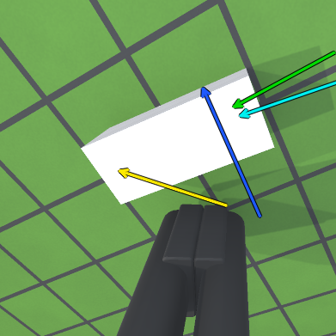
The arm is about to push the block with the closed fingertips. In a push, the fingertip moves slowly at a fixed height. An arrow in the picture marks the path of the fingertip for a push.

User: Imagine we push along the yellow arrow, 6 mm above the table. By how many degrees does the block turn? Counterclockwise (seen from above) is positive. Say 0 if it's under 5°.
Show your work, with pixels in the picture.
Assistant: The push goes from (226, 205) to (120, 171).
In the picture, it goes mostly left.
The center of mass is at (183, 136). Projected to the push's height, it's at (185, 132).
The push's line passes below the center of mass.
Pushing left, below the center of mass, turns it clockwise.
Answer: -28
